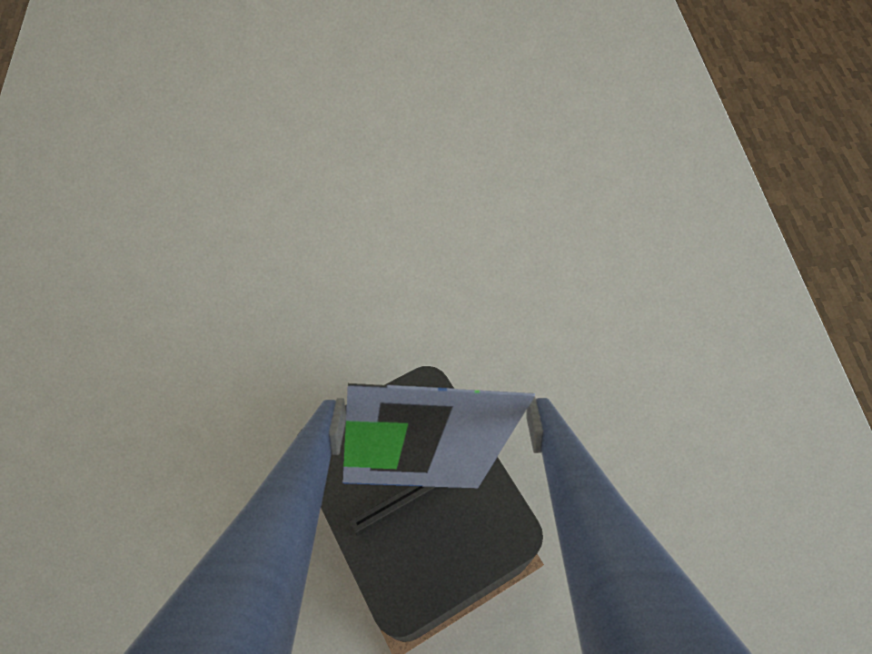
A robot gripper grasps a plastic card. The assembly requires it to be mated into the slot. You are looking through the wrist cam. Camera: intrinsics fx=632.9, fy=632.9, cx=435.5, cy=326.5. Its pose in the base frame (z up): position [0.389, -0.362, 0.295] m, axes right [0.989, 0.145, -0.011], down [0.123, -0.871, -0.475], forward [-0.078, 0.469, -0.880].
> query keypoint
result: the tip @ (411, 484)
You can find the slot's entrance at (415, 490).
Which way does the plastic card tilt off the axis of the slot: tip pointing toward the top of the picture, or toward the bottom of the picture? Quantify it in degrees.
4° down
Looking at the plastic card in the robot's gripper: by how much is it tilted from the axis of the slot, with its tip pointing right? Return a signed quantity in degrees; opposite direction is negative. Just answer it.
-9
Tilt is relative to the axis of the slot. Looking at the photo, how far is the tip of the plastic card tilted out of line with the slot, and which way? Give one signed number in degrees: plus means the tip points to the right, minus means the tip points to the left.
-9°
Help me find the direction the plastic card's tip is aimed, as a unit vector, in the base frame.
[-0.14, -0.08, -0.99]
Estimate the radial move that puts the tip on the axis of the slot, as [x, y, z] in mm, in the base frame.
[1.3, 0.5, 0.0]
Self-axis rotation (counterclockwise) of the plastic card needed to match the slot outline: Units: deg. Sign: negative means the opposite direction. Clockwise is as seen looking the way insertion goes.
29
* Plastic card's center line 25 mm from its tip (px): (418, 463)
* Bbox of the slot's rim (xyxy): [358, 458, 470, 524]
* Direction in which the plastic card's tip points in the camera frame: [-0.14, 0.53, 0.84]
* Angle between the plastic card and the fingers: 62°
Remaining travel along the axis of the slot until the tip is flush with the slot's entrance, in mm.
Can't tell exactly when looking along the axis: about 2 to 30 mm. A side view would help.
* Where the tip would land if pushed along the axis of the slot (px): (412, 491)
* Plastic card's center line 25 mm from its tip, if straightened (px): (408, 467)
